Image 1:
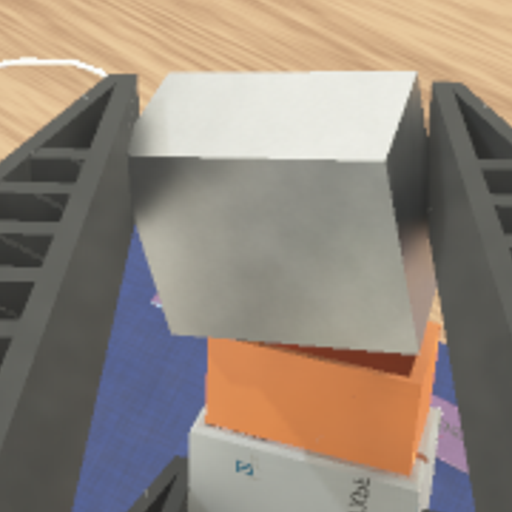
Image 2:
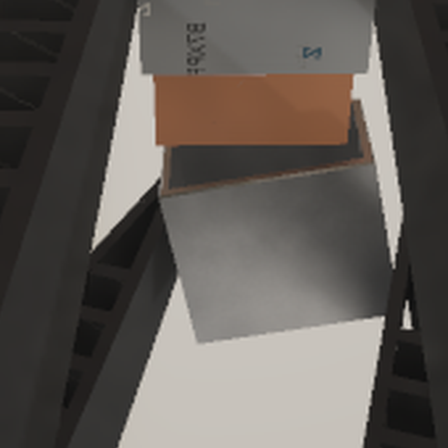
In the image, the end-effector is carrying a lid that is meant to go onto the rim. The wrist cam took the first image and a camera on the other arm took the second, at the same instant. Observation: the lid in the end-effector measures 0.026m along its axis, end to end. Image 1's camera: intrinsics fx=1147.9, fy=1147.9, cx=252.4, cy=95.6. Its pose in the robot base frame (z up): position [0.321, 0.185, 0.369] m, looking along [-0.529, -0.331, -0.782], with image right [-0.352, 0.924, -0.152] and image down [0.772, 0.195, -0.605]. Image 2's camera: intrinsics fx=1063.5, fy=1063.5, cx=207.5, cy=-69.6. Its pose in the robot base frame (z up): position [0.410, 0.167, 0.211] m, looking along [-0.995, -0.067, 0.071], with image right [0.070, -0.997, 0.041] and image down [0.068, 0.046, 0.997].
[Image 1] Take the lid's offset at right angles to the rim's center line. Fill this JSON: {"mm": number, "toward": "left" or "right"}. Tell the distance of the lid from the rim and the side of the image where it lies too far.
{"mm": 2.2, "toward": "left"}
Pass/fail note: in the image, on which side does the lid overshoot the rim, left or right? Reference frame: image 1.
Left
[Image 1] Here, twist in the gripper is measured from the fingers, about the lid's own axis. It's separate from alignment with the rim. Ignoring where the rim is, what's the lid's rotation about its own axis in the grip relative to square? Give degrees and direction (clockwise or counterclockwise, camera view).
16° clockwise
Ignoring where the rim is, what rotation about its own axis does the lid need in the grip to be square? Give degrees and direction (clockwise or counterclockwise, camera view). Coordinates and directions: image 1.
16° counterclockwise
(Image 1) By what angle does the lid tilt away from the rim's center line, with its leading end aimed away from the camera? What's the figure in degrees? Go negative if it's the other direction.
9
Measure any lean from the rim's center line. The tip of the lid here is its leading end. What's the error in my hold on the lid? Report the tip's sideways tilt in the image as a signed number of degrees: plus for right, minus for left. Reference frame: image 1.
13°
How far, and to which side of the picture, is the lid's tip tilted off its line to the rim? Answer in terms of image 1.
13° to the right
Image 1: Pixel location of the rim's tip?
(326,329)
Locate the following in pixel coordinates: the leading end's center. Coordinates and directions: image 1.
(309,296)
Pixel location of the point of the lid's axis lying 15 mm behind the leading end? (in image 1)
(285,193)
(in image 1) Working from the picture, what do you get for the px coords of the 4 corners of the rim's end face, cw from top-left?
(242,279), (440,324), (421,385), (208,334)
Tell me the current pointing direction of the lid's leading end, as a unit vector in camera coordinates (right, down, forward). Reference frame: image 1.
[0.20, 0.83, 0.51]
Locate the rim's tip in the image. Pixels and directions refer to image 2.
(249,112)
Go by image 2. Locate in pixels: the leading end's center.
(263,144)
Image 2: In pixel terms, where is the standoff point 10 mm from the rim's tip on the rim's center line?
(247,164)
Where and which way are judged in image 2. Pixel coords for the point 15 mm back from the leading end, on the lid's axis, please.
(281,231)
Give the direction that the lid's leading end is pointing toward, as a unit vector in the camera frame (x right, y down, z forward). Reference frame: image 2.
[-0.19, -0.90, -0.38]
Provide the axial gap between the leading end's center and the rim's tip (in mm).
4.9
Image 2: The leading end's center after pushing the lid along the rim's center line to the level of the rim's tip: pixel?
(264,119)
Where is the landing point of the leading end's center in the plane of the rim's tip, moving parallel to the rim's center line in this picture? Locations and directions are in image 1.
(307,331)
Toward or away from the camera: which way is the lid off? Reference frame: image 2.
Toward the camera
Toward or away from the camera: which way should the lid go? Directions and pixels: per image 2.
Away from the camera
